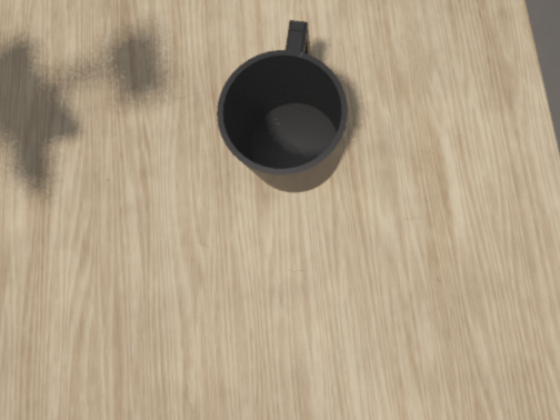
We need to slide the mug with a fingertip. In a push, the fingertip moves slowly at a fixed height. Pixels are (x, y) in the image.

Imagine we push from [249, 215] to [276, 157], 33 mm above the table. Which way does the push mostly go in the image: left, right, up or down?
up

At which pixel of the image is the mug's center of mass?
[291, 124]

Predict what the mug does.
It slides along with almost no turn.
